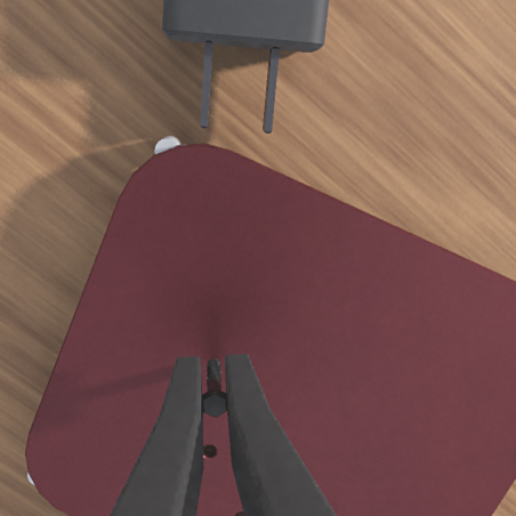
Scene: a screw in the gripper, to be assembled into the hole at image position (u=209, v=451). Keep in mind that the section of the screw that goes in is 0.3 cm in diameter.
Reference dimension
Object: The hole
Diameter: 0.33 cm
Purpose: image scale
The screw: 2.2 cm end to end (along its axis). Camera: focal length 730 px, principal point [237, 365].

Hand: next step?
Shift the screw 0.8 mm left and 22.1 mm to the far side. Then slide it straight in.
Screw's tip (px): [213, 364]
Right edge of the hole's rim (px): [216, 451]
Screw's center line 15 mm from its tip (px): [214, 392]
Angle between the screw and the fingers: 1.2 degrees
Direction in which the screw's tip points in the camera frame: [-0.04, -0.36, 0.93]
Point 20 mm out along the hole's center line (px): [208, 497]
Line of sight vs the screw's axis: 20.9 degrees
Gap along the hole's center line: 2.1 mm
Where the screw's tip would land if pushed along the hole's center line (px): [213, 361]
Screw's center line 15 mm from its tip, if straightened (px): [213, 391]
